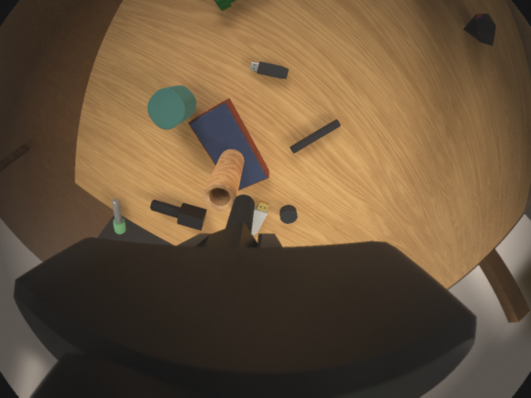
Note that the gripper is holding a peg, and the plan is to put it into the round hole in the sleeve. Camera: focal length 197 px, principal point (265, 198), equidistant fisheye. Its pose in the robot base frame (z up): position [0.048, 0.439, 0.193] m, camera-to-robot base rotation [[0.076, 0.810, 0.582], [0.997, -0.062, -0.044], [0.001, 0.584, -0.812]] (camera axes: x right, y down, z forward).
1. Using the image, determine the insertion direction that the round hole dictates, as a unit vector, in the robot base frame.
[0.00, 0.00, -1.00]
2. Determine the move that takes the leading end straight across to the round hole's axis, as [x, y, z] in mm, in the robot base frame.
[-4.6, -17.1, 0.0]
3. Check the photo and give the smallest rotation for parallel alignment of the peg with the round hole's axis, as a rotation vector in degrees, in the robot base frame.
[0, 7, 0]
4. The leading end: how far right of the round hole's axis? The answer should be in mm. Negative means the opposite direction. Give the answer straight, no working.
18
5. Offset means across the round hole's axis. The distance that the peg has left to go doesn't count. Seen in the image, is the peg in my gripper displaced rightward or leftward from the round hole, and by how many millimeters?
Rightward, 18 mm
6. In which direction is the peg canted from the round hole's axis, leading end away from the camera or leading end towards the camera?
Away
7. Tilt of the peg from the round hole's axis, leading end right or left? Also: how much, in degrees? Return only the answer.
3° right
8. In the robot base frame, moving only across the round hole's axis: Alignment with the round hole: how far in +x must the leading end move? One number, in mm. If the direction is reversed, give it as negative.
-5
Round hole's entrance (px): (219, 198)
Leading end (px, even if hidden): (244, 203)
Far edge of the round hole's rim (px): (217, 206)
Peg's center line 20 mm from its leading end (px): (240, 219)
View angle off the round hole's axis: 38°
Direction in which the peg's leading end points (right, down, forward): [0.01, -0.48, 0.88]
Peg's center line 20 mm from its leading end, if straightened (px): (241, 223)
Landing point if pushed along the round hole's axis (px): (244, 202)
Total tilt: 7°
